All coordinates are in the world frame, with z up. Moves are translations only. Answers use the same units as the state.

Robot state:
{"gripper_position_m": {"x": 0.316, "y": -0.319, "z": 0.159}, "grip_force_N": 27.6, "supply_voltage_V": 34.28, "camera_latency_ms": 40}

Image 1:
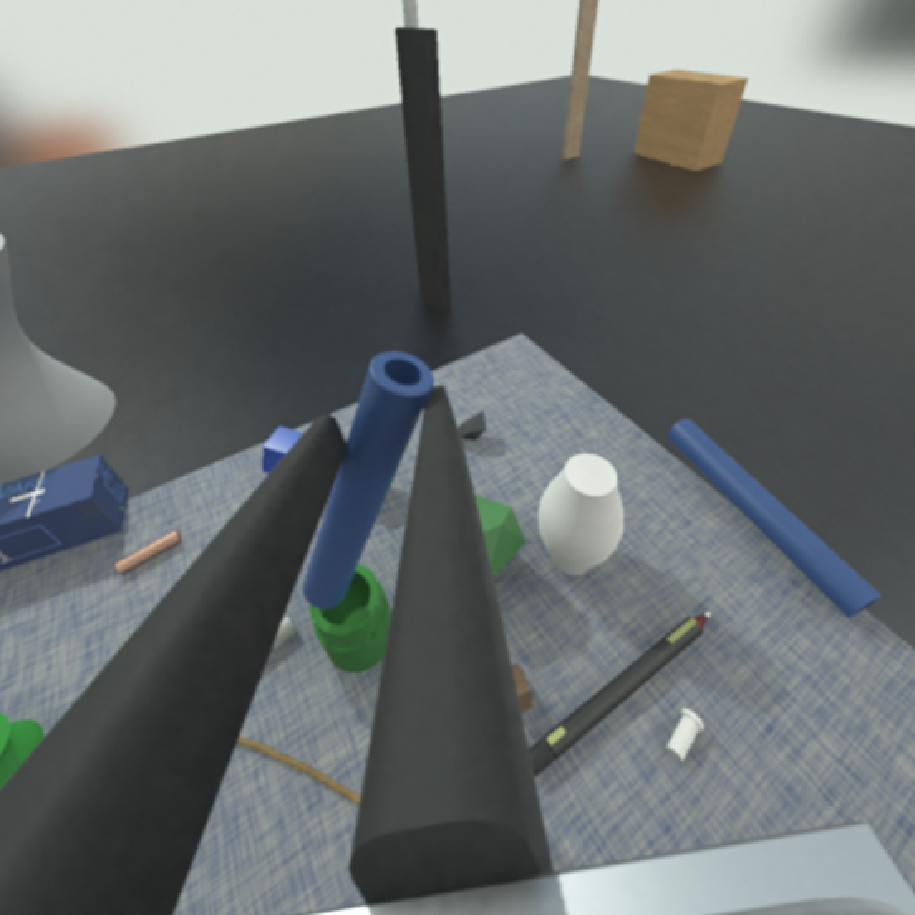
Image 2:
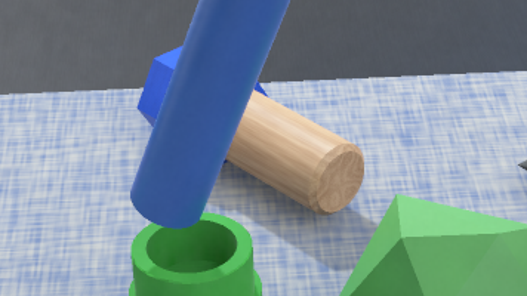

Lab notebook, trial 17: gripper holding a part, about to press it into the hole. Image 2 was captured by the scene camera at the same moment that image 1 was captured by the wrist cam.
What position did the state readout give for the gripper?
{"x": 0.316, "y": -0.319, "z": 0.159}
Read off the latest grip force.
27.6 N
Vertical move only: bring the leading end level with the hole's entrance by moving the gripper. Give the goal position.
{"x": 0.316, "y": -0.319, "z": 0.146}
